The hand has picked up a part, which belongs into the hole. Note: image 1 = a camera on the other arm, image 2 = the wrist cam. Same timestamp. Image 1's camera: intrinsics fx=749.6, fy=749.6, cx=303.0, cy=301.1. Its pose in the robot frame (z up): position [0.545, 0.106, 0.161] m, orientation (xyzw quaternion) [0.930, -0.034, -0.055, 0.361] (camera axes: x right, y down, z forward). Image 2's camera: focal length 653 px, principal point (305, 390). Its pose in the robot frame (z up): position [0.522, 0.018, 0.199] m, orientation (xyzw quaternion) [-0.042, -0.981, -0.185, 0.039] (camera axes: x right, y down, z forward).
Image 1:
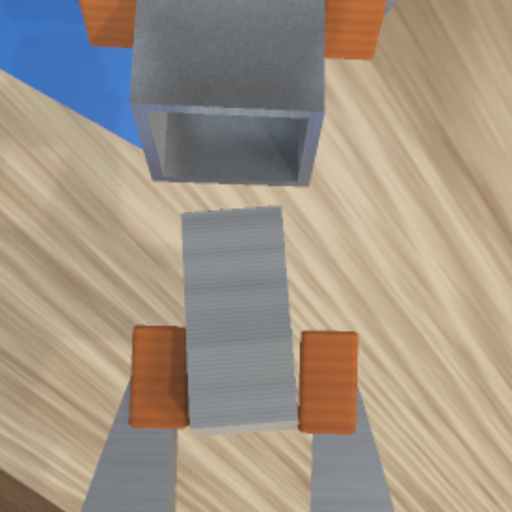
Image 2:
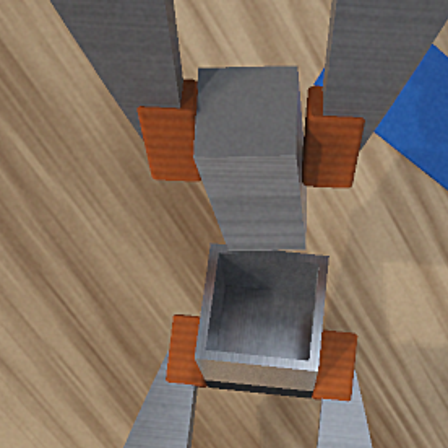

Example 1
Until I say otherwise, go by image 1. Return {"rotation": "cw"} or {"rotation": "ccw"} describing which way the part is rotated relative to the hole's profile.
{"rotation": "ccw"}
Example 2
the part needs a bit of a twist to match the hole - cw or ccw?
cw
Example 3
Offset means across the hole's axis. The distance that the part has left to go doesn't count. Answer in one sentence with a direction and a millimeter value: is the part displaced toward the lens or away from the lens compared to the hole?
It is displaced 18 mm away from the lens.
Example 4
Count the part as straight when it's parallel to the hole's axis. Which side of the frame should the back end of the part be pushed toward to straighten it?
Left
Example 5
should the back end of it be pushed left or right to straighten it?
left
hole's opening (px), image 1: (229, 150)
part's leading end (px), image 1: (236, 226)
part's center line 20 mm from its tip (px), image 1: (243, 344)
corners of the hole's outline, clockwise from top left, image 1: (146, 111), (308, 118), (297, 182), (163, 176)
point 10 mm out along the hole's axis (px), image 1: (227, 215)
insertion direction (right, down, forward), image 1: [0.01, -0.97, 0.24]
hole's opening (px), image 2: (263, 306)
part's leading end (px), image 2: (268, 214)
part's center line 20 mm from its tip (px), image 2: (256, 159)
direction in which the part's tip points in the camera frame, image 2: [0.05, 0.22, 0.98]
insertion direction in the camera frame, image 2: [-0.04, 0.21, 0.98]
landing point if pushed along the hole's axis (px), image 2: (268, 226)
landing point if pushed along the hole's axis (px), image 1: (237, 196)
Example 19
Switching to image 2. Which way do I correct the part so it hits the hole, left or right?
left
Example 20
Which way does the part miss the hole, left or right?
right
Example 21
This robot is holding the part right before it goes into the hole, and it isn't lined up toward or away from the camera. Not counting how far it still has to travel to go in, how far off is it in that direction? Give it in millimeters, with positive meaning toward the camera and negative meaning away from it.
-18 mm
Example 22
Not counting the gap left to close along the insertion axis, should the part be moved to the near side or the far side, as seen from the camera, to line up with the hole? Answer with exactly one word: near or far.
near
